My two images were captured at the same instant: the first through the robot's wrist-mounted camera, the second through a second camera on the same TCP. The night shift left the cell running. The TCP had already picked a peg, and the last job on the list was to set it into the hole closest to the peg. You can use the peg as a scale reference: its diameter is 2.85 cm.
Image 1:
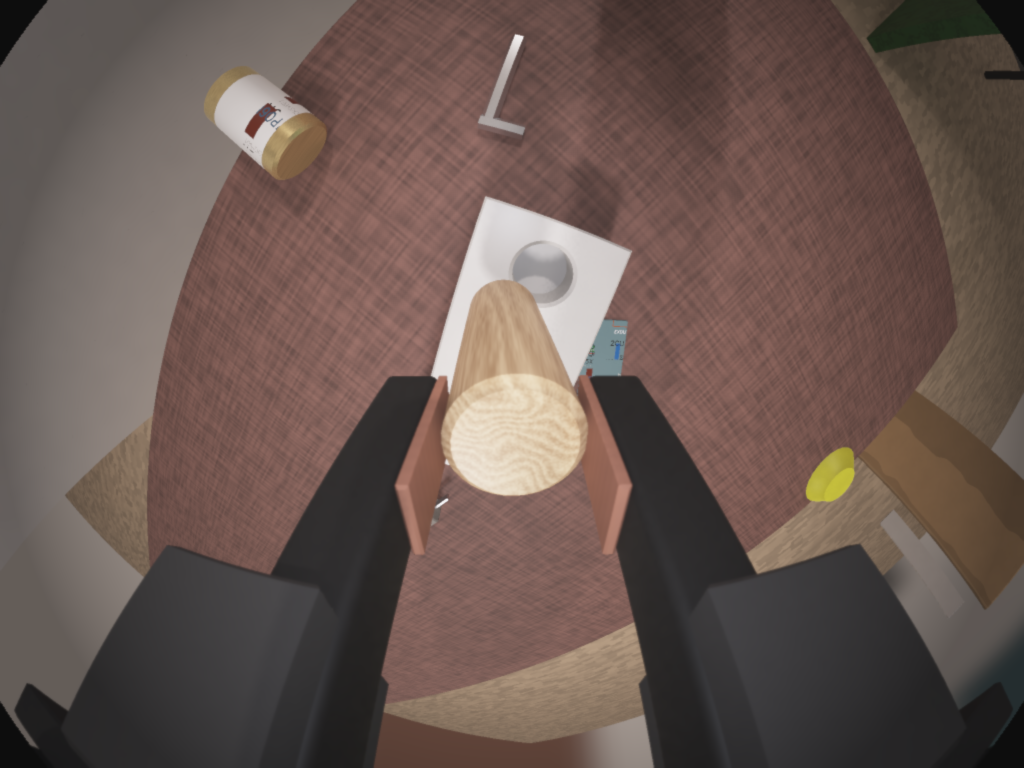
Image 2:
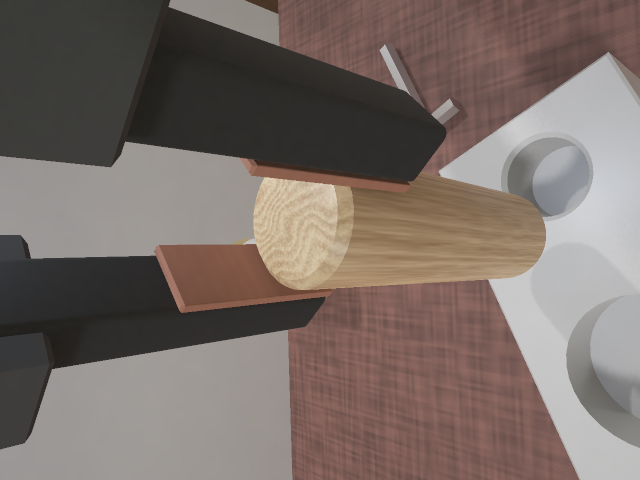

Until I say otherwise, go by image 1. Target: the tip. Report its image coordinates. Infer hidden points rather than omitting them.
[503, 311]
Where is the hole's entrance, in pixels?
[543, 274]
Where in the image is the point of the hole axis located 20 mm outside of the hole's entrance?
[546, 282]
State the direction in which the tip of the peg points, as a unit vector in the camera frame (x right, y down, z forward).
[-0.05, -0.44, 0.90]
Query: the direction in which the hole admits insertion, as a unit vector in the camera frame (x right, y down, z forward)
[0.00, -0.44, 0.90]
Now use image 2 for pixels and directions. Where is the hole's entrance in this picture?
[543, 176]
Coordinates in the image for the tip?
[504, 236]
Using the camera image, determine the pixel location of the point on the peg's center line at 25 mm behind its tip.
[468, 232]
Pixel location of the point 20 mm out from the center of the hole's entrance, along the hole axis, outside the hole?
[519, 171]
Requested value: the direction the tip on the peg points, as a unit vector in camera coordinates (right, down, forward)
[0.71, 0.03, 0.71]
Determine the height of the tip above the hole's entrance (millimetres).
23 mm
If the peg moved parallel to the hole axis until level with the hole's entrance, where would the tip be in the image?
[532, 236]
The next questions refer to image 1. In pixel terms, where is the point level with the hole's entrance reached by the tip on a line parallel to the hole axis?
[504, 299]
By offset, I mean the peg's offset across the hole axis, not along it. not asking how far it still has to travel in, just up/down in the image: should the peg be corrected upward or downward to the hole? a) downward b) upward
b
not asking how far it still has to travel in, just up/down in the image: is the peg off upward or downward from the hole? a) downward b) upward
a
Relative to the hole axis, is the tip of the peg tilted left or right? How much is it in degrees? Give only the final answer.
Left, 3°
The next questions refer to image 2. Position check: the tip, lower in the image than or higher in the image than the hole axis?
Lower
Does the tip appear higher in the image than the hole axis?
No
